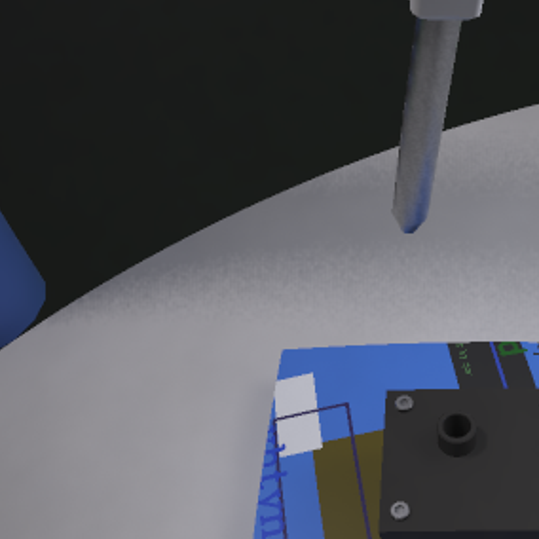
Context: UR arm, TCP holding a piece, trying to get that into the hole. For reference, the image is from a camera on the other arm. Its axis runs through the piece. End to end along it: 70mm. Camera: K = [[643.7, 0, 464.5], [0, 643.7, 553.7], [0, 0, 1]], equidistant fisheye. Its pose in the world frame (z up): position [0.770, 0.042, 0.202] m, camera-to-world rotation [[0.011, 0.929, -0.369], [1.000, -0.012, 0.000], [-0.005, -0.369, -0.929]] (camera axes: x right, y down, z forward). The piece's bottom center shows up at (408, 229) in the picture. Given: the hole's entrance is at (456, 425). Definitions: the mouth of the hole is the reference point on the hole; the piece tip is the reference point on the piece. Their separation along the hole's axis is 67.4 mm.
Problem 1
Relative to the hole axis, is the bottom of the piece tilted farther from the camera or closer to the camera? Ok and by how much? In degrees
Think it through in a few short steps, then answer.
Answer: If it were straight, the piece would be seen about 51° from end-on
It's seen about 55° from end-on
Its rear end leans 55 - 51 = 4° farther from the camera, so its bottom points closer to the camera
Answer: closer, 4°

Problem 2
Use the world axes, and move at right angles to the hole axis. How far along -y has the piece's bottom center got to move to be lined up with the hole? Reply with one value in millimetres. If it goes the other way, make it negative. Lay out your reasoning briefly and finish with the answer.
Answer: Move right ≈ 7.7 mm, along [-0.06, 1.00, 0.00]
Move farther from the camera ≈ 0.6 mm, along [-1.00, -0.06, 0.00]
y: 7.7 × 1.0 + 0.6 × -0.06 = 7.7 mm
Answer: -7.7

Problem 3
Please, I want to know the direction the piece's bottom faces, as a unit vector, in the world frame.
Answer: [0.08, -0.17, -0.98]

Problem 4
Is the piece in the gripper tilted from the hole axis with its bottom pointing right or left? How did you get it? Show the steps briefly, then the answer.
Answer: Bottom at (408, 229)
30 mm back along its center line: (429, 79)
If it were straight, that would be at (395, 84)
The difference has a component of 34.5 px right
At about 6.77 px/mm, that's 34.5 / 6.77 = 5.1 mm
Its rear end leans asin(5.1 / 30) = 10° that way, so its bottom points left
Answer: left

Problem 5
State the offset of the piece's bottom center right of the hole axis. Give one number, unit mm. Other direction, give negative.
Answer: -7.7

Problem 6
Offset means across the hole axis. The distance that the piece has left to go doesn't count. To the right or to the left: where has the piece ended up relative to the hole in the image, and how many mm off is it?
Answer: To the left, 7.7 mm

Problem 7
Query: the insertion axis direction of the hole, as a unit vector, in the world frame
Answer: [0.00, 0.00, -1.00]

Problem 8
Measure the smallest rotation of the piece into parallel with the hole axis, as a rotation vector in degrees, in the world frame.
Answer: [10, 5, 0]

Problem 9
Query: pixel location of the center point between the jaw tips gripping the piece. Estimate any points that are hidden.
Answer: (436, 5)

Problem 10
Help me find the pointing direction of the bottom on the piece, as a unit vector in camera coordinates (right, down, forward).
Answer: [-0.16, 0.44, 0.88]

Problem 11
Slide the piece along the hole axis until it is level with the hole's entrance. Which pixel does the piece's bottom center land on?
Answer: (427, 429)
